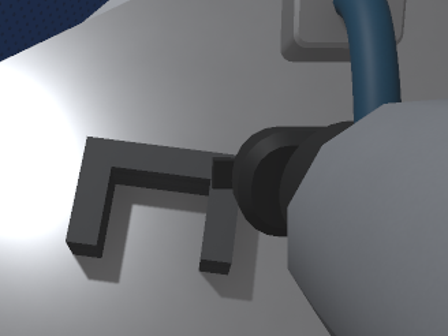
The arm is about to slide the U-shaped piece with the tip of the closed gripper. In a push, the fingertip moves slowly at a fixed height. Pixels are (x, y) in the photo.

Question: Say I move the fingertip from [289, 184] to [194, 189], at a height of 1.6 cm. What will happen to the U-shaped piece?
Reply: It slides along with almost no turn.
